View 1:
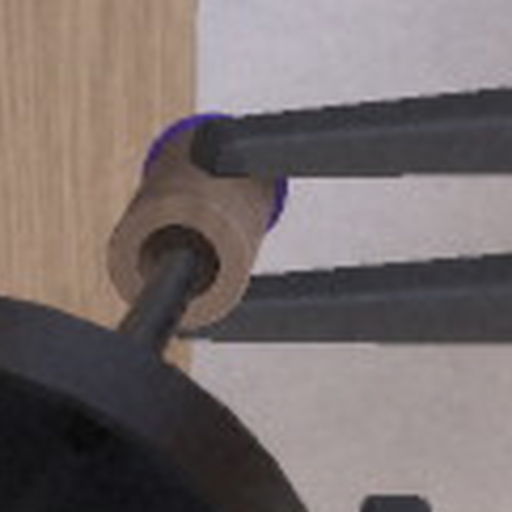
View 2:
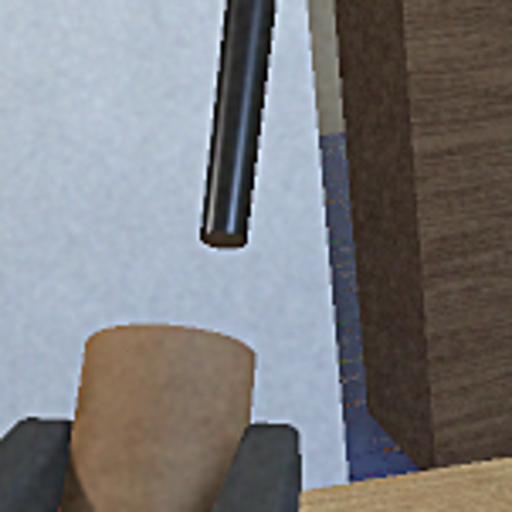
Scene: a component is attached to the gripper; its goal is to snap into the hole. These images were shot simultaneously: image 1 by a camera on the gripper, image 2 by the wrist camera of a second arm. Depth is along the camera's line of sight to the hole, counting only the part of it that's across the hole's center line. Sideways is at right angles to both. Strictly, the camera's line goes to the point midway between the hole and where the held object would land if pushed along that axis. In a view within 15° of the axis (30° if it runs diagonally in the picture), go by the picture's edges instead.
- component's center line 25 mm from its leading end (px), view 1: [131, 356]

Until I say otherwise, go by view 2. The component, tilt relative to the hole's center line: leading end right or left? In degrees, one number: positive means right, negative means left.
-0.5
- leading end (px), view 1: [181, 268]

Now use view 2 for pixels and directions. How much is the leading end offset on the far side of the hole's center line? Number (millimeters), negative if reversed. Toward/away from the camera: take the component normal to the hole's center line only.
-2.5

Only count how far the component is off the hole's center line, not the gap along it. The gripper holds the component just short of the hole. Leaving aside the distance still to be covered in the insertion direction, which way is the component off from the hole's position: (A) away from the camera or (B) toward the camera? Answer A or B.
B
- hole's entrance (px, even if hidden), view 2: [172, 347]
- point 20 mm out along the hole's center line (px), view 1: [148, 327]
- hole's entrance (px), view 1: [178, 263]
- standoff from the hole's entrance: 12.0 mm
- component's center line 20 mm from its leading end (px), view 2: [241, 85]
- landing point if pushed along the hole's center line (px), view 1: [197, 232]
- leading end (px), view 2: [223, 240]
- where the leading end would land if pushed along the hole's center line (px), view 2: [212, 345]
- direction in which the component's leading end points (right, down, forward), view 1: [0.07, -0.30, 0.95]

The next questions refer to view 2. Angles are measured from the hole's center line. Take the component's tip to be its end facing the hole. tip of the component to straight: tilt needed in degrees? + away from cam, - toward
+2.3°
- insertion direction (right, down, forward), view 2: [-0.03, 0.91, -0.42]
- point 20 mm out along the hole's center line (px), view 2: [192, 179]
